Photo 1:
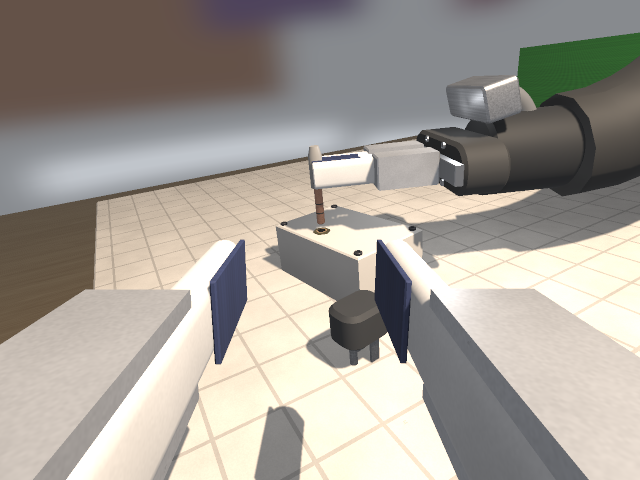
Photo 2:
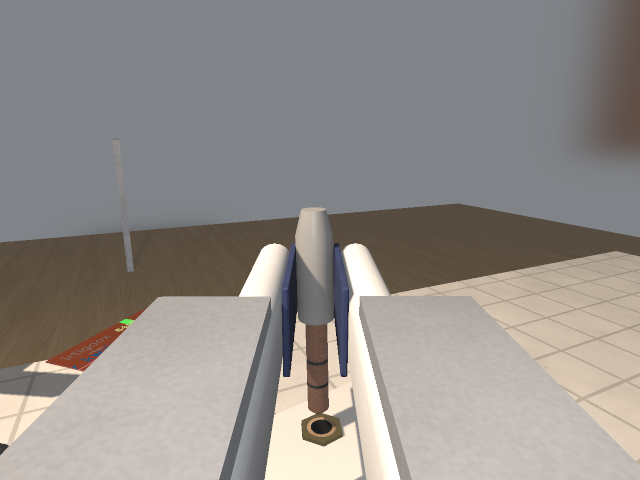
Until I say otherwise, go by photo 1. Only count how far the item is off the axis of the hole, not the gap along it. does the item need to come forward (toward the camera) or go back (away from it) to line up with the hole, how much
back, 1 mm
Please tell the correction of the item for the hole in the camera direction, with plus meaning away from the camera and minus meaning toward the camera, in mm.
+1 mm
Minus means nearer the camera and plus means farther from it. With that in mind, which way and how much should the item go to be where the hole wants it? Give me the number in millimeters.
+1 mm
